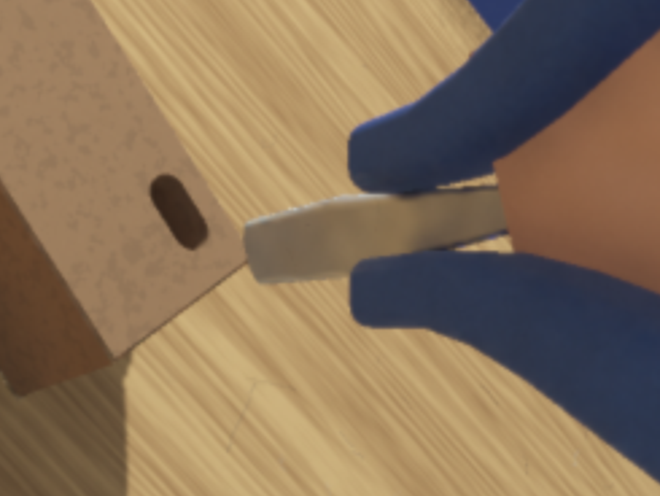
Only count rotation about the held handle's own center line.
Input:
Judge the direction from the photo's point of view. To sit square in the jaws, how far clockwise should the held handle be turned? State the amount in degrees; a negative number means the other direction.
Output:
12.6

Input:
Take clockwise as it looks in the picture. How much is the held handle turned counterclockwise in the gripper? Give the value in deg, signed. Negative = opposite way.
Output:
12.6

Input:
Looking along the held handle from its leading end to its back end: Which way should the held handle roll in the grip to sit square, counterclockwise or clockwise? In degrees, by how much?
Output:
counterclockwise, 12.6 degrees

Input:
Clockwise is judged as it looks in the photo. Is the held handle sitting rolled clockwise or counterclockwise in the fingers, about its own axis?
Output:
counterclockwise
